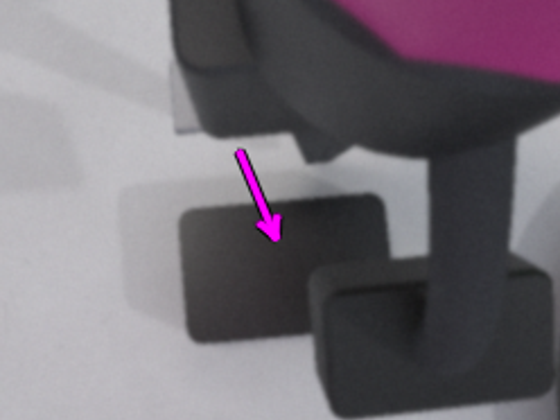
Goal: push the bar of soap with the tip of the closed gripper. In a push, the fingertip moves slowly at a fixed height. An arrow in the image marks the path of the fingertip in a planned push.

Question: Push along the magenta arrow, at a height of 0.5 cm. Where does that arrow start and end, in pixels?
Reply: From [240, 152] to [275, 237]

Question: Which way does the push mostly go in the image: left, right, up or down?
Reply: down

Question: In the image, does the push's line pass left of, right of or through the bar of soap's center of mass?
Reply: Through it

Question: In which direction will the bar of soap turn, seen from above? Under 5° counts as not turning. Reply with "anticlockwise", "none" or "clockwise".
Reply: none
